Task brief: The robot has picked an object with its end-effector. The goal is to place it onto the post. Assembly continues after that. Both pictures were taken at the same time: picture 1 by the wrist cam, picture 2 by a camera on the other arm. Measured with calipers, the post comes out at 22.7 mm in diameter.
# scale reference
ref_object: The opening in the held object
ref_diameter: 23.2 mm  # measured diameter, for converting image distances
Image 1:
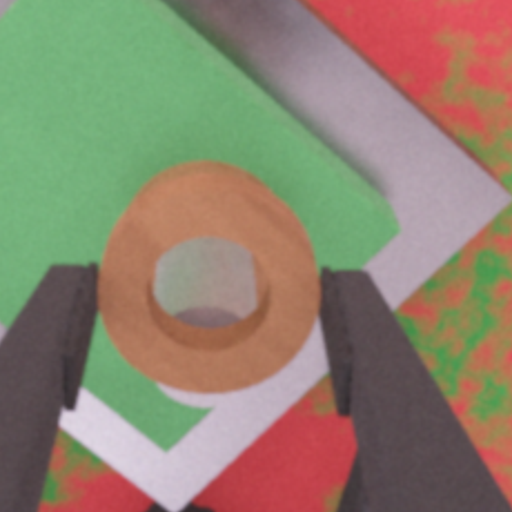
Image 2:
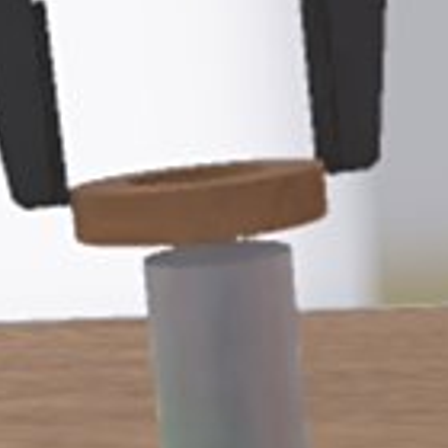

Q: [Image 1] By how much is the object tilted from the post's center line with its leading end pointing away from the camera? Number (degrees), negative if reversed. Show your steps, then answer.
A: If it were straight, the object would be seen about 28° from end-on
It's seen about 27° from end-on
Its tail end leans 28 - 27 = 1° towards the camera, so its leading end points away from the camera
So: 1
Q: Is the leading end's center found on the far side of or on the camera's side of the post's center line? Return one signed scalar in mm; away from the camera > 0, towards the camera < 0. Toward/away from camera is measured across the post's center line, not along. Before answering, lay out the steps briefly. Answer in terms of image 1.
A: Image 1: leading end at [209, 273], post at [204, 357]
Image 2: leading end at [202, 226], post at [216, 252]
Let g be the gap along the axis, d the offset away from image 1's camera, and s the offset to the right in image 1
s ≈ 0.9 mm
In image 1 it looks -15.4 mm out along the axis: 0.54 g + 0.84 d = -15.4
In image 2 it looks 4.6 mm out along the axis: 0.99 g - 0.17 d + 0.03 s = 4.6
Solving: g = 1.3 mm, d = -19.2 mm
So: -19.2
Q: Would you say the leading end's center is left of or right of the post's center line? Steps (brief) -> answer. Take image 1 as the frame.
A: Leading end at [209, 273], post at [204, 357]
Gap along the axis ≈ 1.3 mm
Pushed straight on, it lands at [209, 270]
Its miss has a component of 4.4 px right
Scale that way ≈ 5.07 px/mm
Offset = 4.4 / 5.07 = 0.9 mm
So: Right
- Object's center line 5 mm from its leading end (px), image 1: [208, 286]
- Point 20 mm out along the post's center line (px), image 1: [204, 420]
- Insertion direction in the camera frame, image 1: [0.00, -0.25, 0.97]
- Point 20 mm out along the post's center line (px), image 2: [204, 120]
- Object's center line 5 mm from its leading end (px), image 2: [198, 195]
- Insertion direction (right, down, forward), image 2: [0.08, 0.98, 0.18]
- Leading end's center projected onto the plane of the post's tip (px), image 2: [202, 234]
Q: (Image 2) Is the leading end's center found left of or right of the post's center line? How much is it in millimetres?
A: Left, 1.9 mm
